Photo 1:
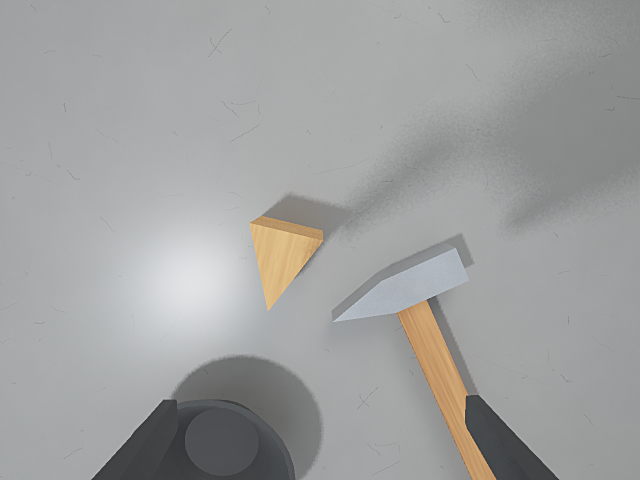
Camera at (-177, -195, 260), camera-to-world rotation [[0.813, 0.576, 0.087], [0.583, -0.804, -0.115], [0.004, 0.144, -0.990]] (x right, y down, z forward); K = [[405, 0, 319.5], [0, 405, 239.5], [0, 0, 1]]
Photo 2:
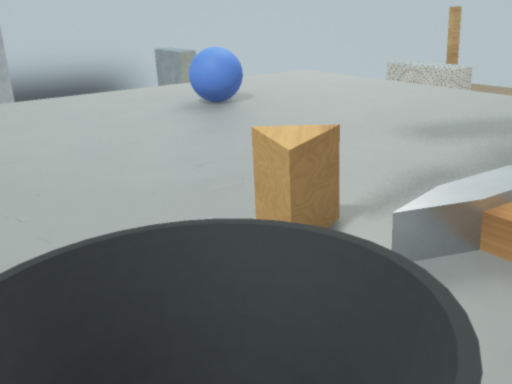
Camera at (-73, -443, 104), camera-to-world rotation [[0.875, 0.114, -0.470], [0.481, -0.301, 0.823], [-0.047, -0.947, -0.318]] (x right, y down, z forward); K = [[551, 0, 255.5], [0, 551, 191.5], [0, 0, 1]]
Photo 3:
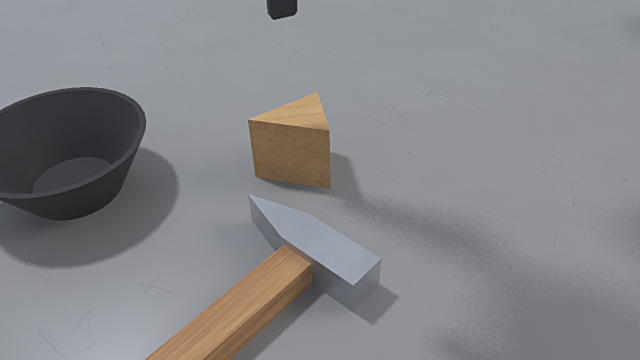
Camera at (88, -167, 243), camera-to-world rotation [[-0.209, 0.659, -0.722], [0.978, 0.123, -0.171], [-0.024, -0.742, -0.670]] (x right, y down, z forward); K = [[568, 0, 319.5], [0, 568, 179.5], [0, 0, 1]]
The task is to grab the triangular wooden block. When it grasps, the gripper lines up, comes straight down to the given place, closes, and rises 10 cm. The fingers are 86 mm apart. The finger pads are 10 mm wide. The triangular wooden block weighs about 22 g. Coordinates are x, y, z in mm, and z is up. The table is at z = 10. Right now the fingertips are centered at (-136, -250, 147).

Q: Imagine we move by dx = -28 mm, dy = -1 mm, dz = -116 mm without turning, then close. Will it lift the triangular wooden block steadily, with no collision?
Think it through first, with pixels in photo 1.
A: Open fingertips: (204, 272) and (353, 270)
Their height above the table: 21 mm
Way in: clear.
The fingers overlap it by 22 mm from their tips.
Width at the pads: 20 mm
Once gripped, the pads press on it about 25° from head-on.
Weight: about 22 g
Center of mass: (283, 251), 12 mm horizontally from the middle of where it's gripped
The pads can hold that.
Answer: Yes.

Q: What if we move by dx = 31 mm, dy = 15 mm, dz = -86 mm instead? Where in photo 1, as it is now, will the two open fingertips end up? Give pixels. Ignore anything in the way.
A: (302, 328) and (470, 326)

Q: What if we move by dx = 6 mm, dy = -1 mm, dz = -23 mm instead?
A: (213, 387) and (455, 384)

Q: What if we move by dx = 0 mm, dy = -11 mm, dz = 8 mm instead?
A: (147, 457) and (450, 452)

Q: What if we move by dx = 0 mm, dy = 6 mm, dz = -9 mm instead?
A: (196, 383) and (466, 380)

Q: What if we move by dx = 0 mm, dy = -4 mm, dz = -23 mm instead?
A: (194, 384) and (435, 380)

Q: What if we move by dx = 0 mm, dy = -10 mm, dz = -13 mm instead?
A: (174, 413) and (432, 409)

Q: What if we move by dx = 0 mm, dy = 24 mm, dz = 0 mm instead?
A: (221, 351) and (515, 347)
